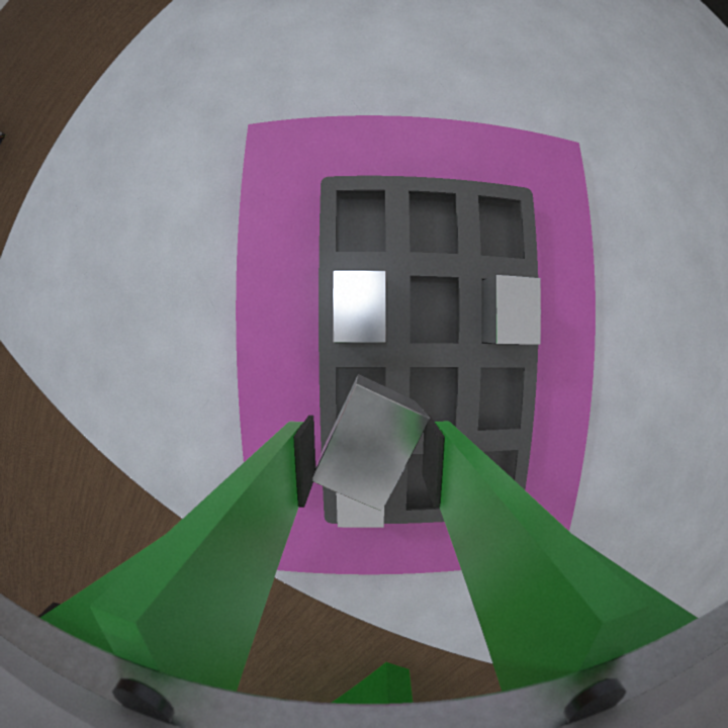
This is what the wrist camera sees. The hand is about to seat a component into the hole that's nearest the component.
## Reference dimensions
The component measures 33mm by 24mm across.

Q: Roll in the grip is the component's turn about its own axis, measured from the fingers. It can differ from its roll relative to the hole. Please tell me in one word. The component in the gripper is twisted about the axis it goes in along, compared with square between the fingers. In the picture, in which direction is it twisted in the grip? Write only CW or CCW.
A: CW
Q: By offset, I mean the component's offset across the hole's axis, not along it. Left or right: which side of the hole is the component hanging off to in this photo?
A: right
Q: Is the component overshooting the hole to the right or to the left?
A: right
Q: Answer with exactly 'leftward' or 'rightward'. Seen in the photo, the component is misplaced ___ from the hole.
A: rightward
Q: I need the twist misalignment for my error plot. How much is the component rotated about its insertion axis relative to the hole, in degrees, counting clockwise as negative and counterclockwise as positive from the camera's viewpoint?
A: -25°
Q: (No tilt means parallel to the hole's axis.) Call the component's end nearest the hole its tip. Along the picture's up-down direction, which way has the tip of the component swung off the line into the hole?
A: Downward
